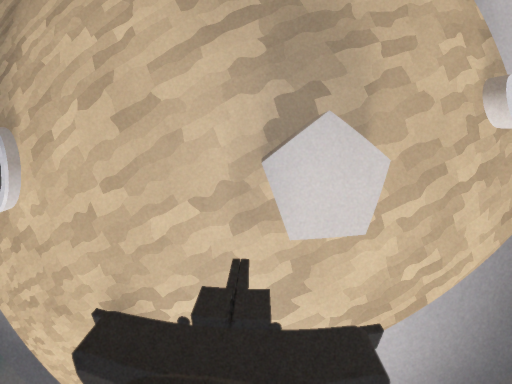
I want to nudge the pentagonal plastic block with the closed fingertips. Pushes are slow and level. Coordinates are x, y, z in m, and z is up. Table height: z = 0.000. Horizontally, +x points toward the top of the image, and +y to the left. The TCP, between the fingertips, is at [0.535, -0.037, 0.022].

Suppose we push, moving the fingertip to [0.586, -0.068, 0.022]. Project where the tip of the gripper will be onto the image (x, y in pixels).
[296, 190]

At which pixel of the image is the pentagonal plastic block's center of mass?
[322, 178]

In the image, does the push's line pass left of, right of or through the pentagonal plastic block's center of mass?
Left of it

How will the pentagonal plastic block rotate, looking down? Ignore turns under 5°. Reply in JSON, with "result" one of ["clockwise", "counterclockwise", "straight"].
{"result": "clockwise"}

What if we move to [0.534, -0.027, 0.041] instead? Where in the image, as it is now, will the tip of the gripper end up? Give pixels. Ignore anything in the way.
[222, 289]

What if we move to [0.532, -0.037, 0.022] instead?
[241, 275]

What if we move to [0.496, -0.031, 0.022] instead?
[235, 318]

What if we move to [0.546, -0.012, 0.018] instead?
[202, 251]

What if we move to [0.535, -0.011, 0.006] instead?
[205, 258]

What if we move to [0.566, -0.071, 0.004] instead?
[295, 215]
